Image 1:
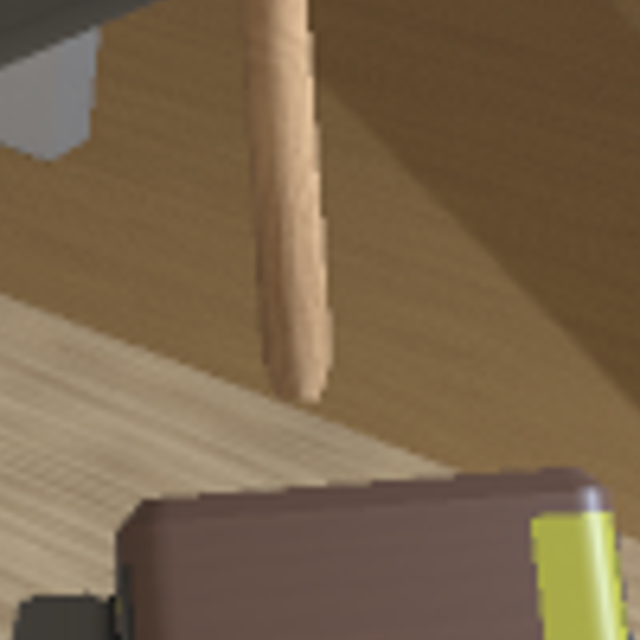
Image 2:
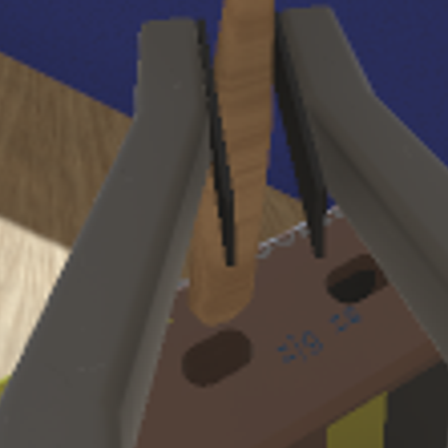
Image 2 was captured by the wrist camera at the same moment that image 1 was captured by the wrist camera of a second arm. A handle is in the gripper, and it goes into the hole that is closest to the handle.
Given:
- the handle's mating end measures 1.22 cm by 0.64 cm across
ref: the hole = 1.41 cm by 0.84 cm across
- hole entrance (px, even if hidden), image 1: (308, 518)
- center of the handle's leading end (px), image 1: (298, 399)
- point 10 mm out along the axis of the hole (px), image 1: (299, 416)
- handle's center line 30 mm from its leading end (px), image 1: (278, 100)
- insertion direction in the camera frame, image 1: [0.08, 0.97, -0.21]
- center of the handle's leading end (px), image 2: (218, 313)
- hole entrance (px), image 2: (217, 357)
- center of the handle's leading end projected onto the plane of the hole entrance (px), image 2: (220, 355)
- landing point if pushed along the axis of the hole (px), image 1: (309, 518)

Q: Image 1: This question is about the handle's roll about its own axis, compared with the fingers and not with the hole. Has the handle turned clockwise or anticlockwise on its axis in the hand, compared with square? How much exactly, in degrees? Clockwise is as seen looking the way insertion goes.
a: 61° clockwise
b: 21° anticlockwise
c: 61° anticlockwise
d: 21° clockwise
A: b

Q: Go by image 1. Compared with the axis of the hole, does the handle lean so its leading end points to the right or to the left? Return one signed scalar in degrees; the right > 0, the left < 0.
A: -1

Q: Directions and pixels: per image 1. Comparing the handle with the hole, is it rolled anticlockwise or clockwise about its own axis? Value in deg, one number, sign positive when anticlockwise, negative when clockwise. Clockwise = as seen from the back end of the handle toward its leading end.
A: -3

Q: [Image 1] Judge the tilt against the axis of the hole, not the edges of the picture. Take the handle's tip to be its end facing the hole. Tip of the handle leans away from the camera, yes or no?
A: Yes

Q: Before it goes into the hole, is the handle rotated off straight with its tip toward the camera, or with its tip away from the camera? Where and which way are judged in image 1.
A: It's rotated with its tip away from the camera.

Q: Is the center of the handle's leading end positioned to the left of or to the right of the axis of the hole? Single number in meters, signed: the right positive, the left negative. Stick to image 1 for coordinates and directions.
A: 0.0001

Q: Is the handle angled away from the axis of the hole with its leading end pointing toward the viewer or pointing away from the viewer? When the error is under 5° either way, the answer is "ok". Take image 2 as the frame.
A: ok

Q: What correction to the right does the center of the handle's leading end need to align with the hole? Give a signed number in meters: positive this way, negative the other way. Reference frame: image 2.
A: -0.0007
